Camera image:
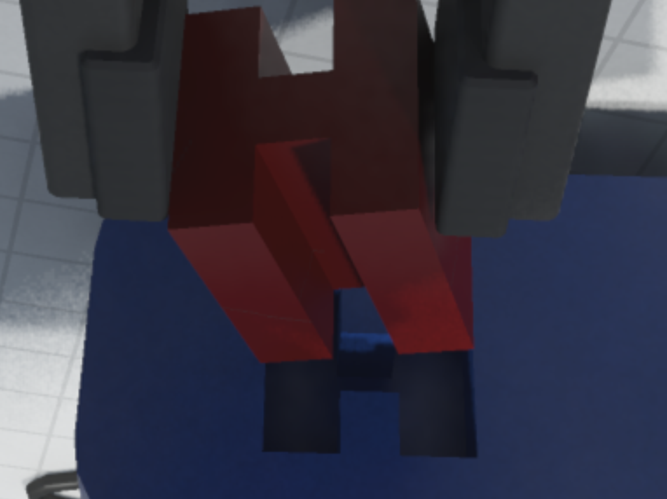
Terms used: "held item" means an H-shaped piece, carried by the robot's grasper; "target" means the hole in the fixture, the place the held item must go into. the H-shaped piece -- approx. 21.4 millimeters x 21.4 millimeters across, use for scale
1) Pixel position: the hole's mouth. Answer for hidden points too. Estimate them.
(369, 362)
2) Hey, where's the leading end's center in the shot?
(366, 257)
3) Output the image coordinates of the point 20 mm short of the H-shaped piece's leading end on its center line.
(322, 167)
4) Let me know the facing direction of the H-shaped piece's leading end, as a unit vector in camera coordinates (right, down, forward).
[0.24, 0.44, 0.87]
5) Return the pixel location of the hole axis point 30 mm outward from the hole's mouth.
(388, 192)
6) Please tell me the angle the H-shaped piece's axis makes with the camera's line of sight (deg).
27
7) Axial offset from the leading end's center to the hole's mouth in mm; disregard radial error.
13.1 mm
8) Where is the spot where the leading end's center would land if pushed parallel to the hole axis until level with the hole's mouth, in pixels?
(359, 326)
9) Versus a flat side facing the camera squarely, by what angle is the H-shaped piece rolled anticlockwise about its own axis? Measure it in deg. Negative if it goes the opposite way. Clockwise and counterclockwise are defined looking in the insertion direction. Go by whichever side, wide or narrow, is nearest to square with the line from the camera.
-23
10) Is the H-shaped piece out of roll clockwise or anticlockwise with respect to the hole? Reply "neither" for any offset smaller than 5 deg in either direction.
neither
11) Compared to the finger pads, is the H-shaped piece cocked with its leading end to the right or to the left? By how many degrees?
14 deg right
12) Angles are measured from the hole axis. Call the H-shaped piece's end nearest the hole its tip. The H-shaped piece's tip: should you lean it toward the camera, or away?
toward
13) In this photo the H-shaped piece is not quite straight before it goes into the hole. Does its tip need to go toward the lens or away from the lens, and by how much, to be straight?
Toward the lens, 11°
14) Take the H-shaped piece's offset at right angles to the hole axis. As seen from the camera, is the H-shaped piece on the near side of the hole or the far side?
far
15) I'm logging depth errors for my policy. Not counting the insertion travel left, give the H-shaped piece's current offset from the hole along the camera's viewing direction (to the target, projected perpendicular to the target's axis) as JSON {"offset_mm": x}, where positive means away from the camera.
{"offset_mm": 4.3}
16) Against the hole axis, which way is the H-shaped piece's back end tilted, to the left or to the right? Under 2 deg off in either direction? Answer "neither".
left
